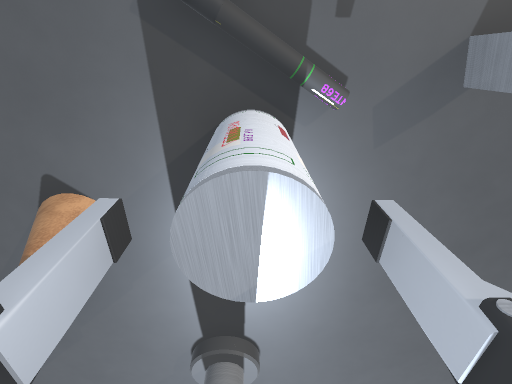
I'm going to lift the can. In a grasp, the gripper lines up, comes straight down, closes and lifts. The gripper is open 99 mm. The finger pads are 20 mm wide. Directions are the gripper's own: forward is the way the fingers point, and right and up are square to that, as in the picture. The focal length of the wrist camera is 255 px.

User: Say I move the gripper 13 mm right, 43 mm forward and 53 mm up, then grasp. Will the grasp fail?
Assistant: Yes

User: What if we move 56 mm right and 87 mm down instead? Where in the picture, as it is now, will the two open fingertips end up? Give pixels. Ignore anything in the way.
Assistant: (258, 347) and (428, 345)

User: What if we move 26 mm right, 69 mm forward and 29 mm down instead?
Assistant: (215, 200) and (354, 200)
